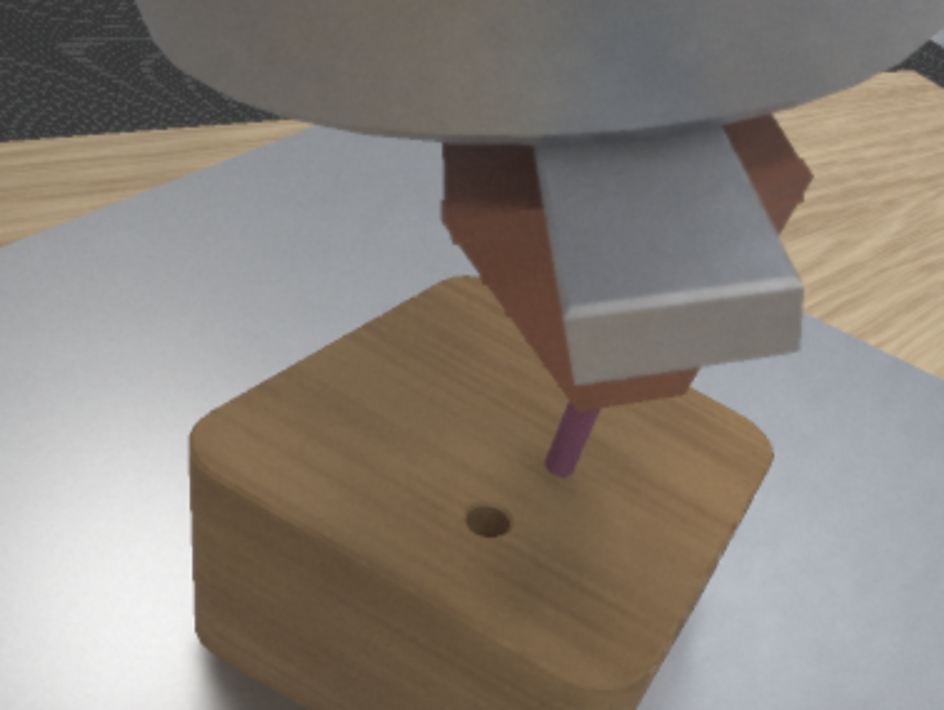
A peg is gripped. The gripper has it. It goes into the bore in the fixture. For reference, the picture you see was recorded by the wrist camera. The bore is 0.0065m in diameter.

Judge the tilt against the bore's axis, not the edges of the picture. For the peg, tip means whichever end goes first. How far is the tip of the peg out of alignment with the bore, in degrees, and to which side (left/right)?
3 degrees, left
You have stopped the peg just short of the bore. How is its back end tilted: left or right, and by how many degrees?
Right, 3°
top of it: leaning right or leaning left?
right
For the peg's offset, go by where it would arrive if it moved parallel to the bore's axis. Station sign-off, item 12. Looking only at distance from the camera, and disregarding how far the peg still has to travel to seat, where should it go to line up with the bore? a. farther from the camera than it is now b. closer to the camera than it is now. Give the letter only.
b
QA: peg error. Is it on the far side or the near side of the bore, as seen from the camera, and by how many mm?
Far side, 14 mm
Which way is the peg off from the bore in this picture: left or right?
right
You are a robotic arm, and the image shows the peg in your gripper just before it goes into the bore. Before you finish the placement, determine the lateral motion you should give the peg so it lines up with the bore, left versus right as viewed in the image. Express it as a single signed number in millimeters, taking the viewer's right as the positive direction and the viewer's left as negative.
-8 mm
